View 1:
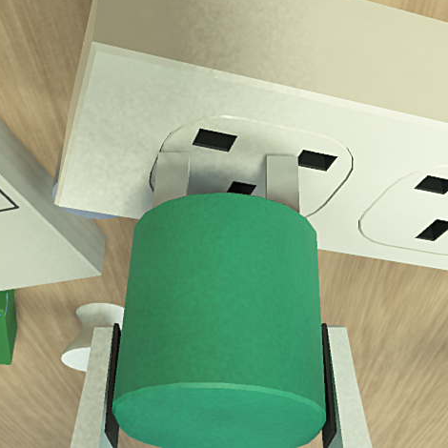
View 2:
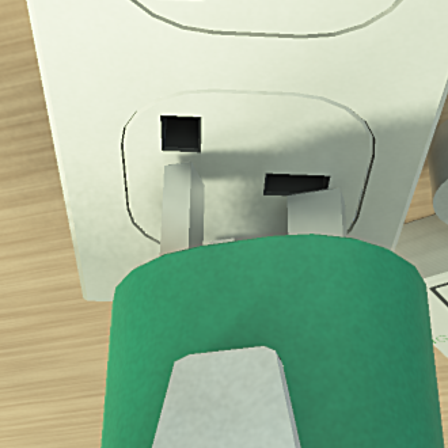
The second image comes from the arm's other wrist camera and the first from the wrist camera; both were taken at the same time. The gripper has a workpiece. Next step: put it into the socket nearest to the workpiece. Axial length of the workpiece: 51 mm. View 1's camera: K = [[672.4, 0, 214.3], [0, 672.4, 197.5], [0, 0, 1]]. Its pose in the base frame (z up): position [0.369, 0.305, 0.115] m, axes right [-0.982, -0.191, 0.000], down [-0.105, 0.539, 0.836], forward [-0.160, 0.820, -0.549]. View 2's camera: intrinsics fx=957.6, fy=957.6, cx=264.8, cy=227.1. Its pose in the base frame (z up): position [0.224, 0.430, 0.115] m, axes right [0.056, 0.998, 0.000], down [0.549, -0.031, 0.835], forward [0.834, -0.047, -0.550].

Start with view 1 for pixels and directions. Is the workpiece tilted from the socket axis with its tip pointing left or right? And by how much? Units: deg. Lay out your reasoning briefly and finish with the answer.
Tip at [227, 184]
50 mm back along its center line: [218, 417]
If it were straight, that would be at [229, 417]
The difference has a component of 11.3 px left
At about 5.66 px/mm, that's 11.3 / 5.66 = 2.0 mm
Its rear end leans asin(2.0 / 50) = 2° that way, so its tip points right
Answer: 2° right

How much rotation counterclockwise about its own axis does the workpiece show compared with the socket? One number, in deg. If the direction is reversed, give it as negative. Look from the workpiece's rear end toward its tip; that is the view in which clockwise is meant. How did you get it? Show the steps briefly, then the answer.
Across its tip, its midline runs from [162, 182] to [292, 186]
Matched to the socket, that would run from [164, 170] to [287, 197]
So it's rolled about 18° counterclockwise
Answer: 18

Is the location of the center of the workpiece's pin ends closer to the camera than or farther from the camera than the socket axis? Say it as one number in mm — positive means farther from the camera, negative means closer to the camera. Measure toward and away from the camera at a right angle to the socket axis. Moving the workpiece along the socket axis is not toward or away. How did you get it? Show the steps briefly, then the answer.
View 1: tip at [227, 184], socket at [249, 176]
View 2: tip at [267, 203], socket at [246, 183]
Let g be the gap along the axis, d the offset away from view 1's camera, and s the offset to the right in view 1
s ≈ -4.9 mm
In view 1 it looks 1.6 mm out along the axis: 0.82 g + 0.58 d + 0.01 s = 1.6
In view 2 it looks 3.3 mm across the axis (right is positive): 0.95 d - 0.31 s = 3.3
Solving: g = 0.7 mm, d = 1.9 mm
Answer: 1.9
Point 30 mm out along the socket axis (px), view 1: [253, 304]
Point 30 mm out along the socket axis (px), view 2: [243, 369]
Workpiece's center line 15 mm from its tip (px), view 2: [268, 291]
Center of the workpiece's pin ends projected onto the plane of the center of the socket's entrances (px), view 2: [267, 199]
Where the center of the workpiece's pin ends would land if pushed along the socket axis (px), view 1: [227, 181]

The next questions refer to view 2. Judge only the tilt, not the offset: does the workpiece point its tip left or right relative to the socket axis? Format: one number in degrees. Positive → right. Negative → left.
-1
